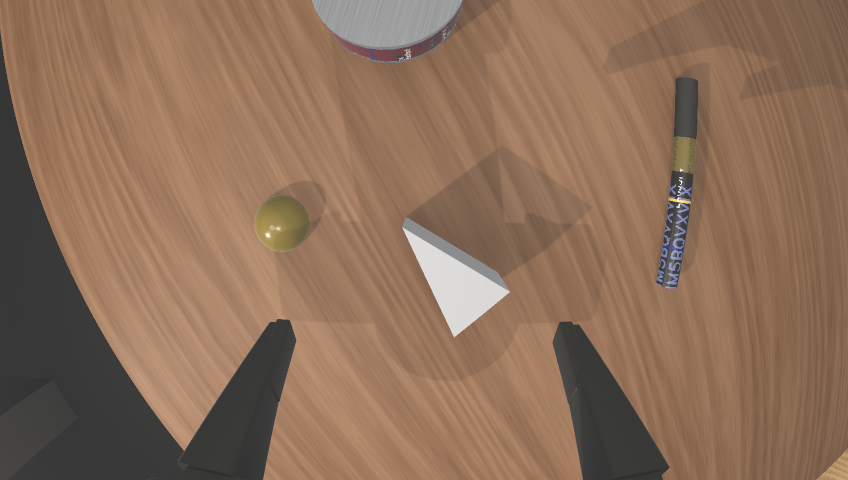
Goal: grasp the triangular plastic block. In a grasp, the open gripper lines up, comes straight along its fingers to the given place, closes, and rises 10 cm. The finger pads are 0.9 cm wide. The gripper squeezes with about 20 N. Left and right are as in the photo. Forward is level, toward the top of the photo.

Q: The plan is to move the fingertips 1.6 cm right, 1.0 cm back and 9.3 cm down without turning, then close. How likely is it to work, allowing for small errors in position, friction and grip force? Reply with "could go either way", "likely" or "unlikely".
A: likely
